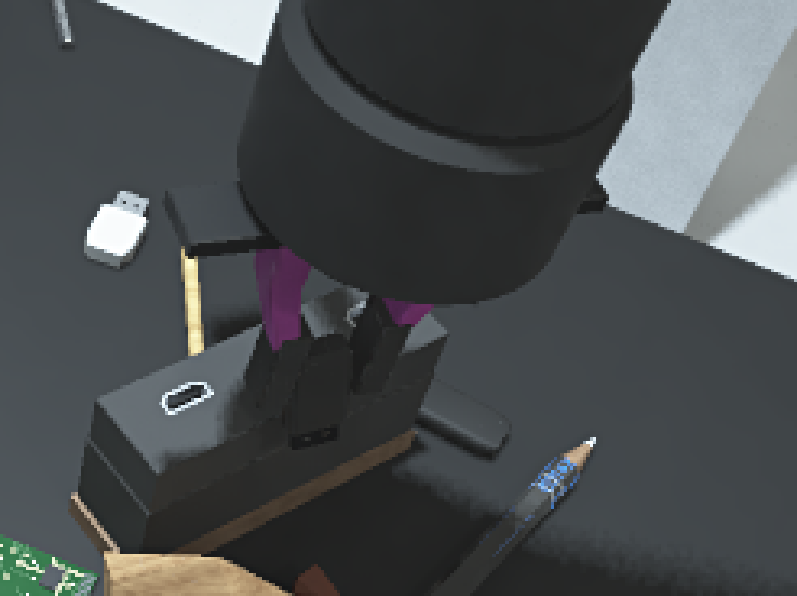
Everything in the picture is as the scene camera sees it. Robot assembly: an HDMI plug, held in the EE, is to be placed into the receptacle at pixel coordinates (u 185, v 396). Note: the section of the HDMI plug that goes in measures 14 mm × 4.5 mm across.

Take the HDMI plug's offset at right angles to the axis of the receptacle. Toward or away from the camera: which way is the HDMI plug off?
Toward the camera
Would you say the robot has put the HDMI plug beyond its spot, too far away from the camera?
No
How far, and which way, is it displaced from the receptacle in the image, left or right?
39.8 mm right
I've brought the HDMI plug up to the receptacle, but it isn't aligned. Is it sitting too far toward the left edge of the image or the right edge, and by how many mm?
The right edge, 39.8 mm
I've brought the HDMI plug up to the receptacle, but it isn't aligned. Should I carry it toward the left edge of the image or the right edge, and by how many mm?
The left edge, 39.8 mm
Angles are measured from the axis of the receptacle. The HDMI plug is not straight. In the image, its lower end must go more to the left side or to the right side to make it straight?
left
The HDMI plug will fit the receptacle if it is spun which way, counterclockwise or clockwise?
counterclockwise
